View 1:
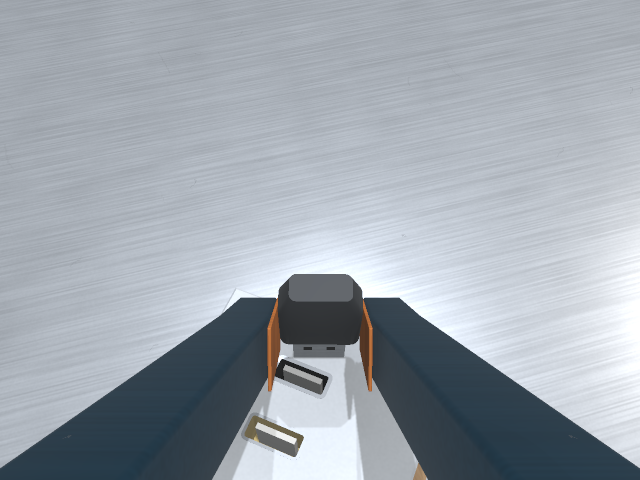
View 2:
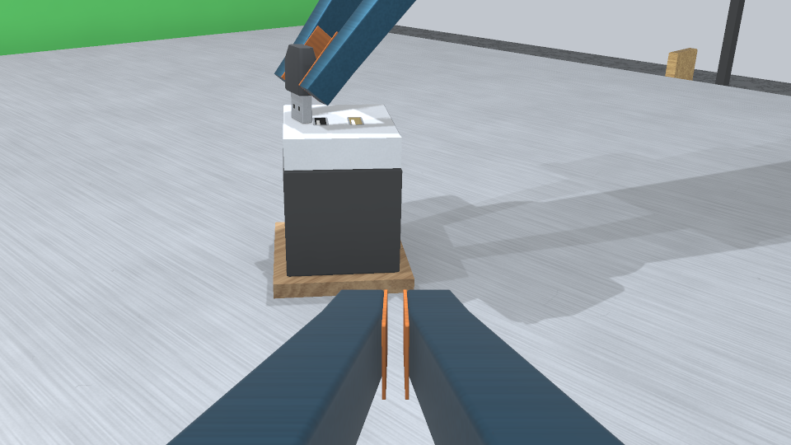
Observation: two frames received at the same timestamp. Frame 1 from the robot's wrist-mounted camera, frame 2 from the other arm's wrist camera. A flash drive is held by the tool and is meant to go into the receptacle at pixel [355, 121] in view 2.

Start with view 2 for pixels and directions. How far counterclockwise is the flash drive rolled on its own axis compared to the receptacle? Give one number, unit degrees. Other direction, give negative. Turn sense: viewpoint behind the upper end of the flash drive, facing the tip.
23

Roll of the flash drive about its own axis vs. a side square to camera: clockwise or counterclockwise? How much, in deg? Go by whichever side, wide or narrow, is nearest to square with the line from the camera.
Counterclockwise, 24°

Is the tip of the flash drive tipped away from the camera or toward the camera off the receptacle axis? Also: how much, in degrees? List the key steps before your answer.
If it were straight, the flash drive would be seen about 76° from end-on
It's seen about 77° from end-on
Its upper end leans 77 - 76 = 1° away from the camera, so its tip points toward the camera
=> Toward, 1°
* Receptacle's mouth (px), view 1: [274, 436]
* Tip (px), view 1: [318, 349]
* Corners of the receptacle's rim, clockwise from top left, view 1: [253, 414], [304, 436], [295, 458], [243, 435]
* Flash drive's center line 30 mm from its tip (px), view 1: [320, 289]
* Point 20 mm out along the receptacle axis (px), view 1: [267, 405]
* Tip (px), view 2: [301, 120]
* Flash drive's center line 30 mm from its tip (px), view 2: [300, 48]
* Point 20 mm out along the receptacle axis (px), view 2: [355, 74]
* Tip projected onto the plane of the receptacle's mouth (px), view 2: [301, 120]
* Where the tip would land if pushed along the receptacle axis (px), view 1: [318, 349]

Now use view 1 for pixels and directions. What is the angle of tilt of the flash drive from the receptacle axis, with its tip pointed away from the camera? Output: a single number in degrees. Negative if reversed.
1

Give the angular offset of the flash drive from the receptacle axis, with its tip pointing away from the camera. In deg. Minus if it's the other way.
1

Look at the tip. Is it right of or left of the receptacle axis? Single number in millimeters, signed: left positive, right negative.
-11.9

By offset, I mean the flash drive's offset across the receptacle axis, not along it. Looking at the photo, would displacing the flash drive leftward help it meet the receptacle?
Yes
